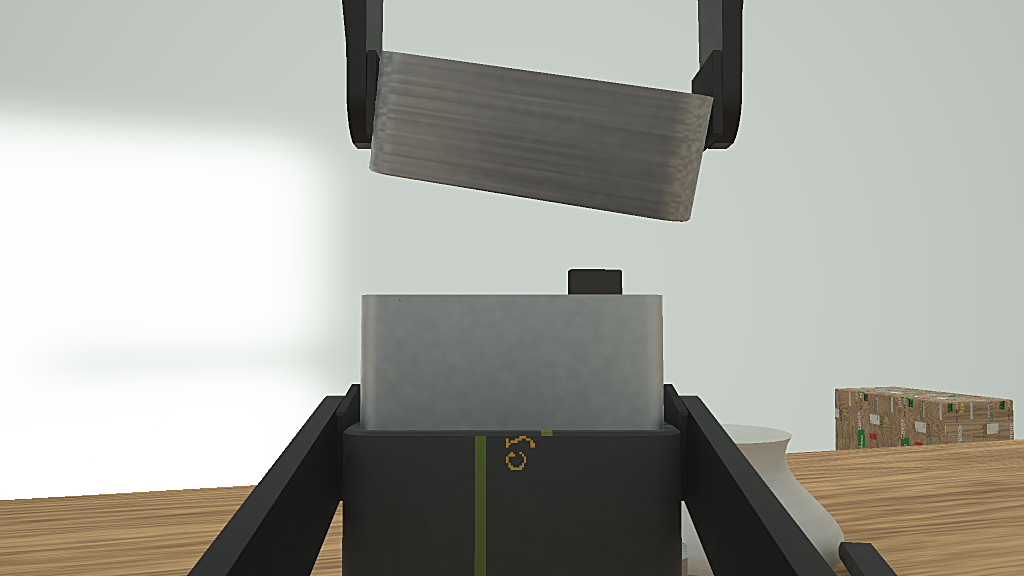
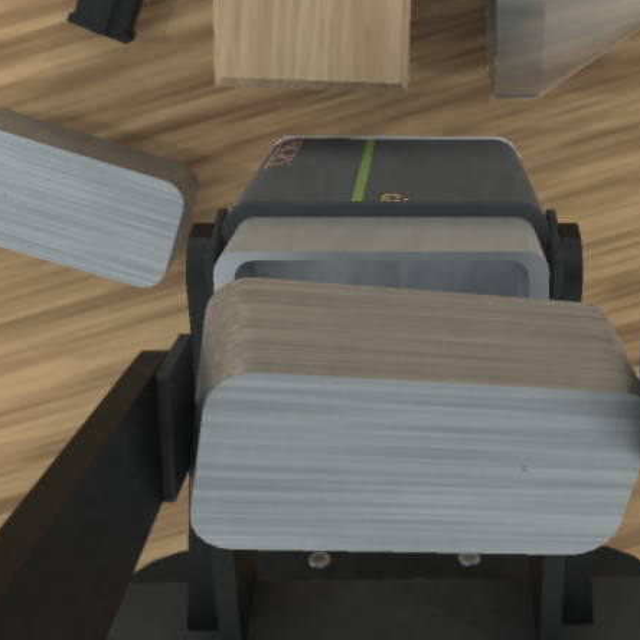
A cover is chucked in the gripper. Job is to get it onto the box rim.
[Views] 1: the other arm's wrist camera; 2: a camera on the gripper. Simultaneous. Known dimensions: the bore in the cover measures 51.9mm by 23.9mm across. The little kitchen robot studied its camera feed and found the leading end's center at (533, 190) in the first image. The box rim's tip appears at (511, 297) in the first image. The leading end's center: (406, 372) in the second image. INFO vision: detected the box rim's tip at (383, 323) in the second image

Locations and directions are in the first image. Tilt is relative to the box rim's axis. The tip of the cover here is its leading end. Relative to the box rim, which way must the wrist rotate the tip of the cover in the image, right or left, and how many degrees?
Right, 8 degrees

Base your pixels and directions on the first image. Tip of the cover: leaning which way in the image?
Left

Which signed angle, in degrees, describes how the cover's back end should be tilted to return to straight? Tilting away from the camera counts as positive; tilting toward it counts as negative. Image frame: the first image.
+17°

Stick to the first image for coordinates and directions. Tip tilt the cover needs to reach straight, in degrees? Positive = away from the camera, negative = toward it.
-17°

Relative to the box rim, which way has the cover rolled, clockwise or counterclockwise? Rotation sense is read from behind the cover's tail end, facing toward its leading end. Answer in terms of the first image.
Clockwise

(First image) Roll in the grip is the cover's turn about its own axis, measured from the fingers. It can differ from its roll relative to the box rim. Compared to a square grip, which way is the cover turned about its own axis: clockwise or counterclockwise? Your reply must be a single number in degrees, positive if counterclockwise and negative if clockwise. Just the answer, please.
-11

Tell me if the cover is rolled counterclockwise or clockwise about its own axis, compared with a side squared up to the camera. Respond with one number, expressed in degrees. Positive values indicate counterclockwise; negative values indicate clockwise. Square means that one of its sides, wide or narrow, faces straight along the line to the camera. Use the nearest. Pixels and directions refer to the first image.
-8

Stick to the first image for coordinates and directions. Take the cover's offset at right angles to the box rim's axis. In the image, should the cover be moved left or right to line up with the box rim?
Left

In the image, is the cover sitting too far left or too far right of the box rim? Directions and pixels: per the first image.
Right
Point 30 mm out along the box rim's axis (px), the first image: (511, 132)
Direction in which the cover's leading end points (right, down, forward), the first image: [-0.14, 0.96, 0.23]
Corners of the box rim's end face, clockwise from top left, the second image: (212, 251), (550, 251), (546, 391), (218, 393)
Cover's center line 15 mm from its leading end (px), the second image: (421, 444)
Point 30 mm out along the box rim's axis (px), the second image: (375, 398)
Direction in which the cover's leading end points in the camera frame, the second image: [-0.18, -0.51, 0.84]
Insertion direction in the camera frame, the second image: [-0.05, -0.24, 0.97]
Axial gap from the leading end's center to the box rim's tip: 19 mm
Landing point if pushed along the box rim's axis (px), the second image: (407, 326)
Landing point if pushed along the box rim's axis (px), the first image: (533, 297)
